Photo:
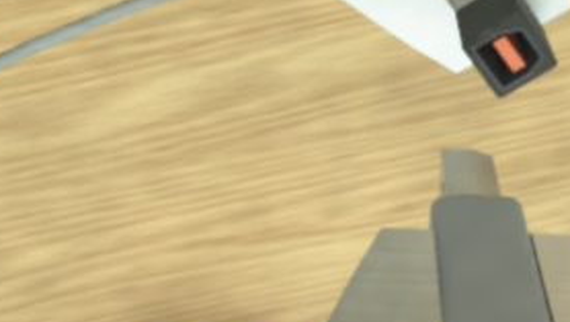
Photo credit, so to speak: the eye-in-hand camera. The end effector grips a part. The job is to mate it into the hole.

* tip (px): (465, 171)
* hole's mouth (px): (509, 56)

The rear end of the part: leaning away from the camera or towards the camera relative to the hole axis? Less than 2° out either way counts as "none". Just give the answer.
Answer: none

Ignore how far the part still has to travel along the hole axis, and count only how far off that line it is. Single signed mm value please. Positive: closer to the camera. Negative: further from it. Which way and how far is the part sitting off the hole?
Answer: -4.4

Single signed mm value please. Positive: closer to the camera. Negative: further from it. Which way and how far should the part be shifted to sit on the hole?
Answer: 4.4
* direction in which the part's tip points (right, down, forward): [0.00, -0.37, 0.93]
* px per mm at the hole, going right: 6.2
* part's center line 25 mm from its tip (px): (486, 303)
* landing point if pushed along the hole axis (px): (452, 92)

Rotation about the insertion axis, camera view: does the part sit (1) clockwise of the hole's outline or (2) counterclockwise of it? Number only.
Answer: 1

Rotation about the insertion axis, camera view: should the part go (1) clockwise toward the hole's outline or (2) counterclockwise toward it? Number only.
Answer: 2
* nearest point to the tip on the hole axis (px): (532, 131)

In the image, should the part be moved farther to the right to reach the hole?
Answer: Yes
